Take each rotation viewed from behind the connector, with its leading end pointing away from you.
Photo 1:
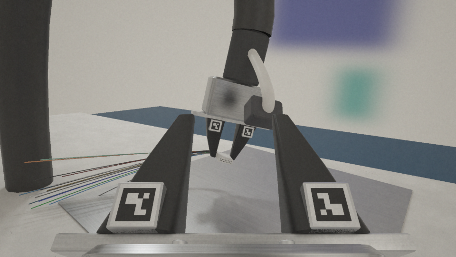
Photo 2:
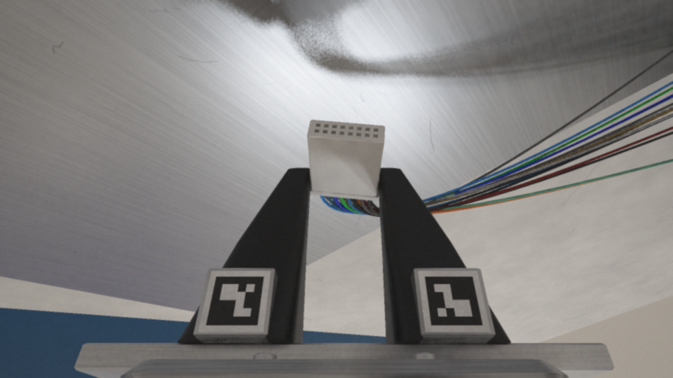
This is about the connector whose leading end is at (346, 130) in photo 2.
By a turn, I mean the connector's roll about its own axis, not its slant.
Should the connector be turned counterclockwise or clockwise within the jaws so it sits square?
Clockwise

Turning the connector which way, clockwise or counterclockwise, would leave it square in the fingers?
Clockwise
